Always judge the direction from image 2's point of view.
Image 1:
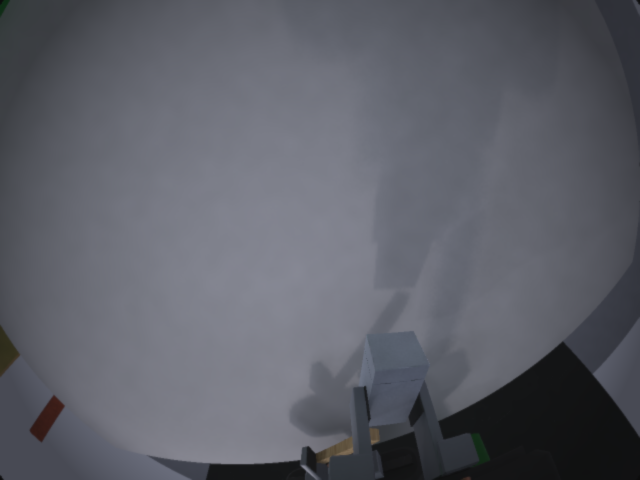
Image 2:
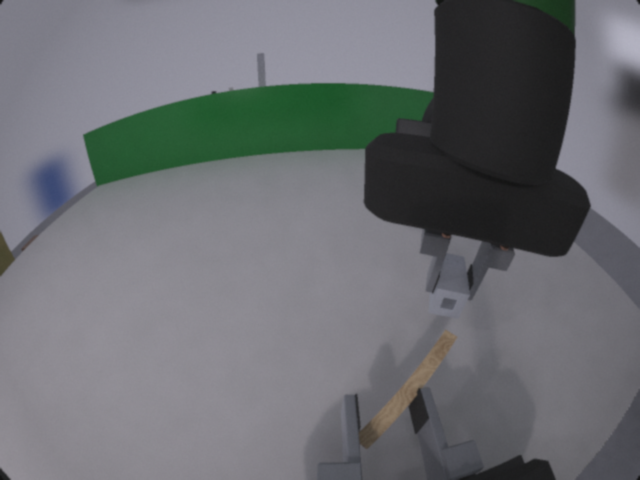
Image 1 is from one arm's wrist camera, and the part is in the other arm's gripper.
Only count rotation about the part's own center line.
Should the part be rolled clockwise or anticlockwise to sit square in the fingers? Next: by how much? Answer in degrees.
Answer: 10° clockwise
